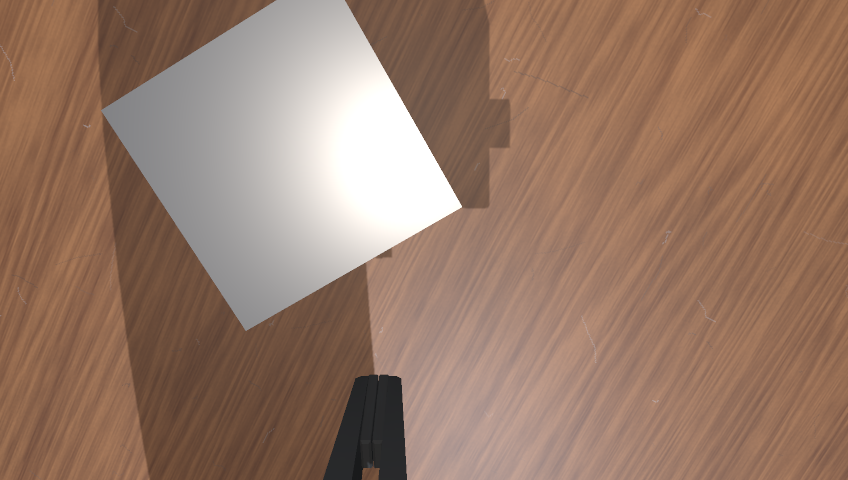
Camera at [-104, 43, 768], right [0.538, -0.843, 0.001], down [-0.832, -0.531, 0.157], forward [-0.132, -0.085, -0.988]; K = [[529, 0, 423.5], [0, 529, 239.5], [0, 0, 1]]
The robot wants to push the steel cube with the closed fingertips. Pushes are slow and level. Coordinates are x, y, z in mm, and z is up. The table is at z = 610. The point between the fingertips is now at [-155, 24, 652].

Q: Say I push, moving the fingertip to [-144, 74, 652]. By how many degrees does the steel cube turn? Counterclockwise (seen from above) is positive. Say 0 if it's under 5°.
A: -34

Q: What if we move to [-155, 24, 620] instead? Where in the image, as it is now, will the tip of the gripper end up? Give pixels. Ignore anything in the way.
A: [388, 339]

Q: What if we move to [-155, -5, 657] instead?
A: [483, 458]
